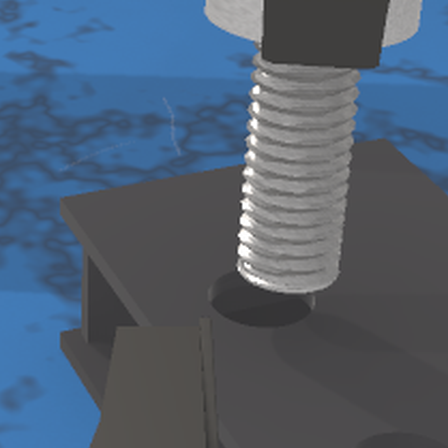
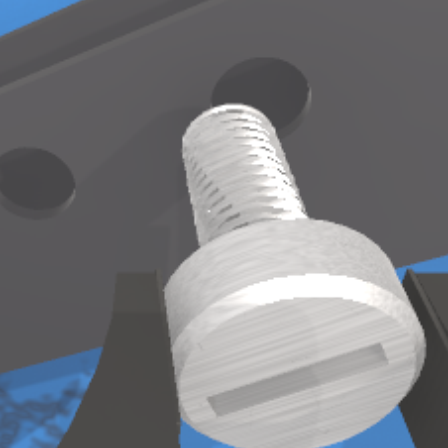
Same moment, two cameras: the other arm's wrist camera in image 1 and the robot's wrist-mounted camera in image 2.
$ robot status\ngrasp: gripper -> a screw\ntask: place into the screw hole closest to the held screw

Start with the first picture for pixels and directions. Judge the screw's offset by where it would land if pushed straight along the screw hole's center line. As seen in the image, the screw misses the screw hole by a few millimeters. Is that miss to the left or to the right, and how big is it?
To the right, 3.6 mm
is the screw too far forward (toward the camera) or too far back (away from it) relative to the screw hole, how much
too far forward, 5.3 mm
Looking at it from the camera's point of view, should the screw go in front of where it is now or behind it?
behind
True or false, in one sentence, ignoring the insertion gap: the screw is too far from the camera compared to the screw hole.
False, it is not too far from the camera.
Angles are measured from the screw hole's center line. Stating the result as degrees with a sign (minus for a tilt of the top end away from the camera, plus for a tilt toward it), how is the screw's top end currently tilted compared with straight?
-7°
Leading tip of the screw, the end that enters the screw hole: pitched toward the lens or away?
Toward the lens
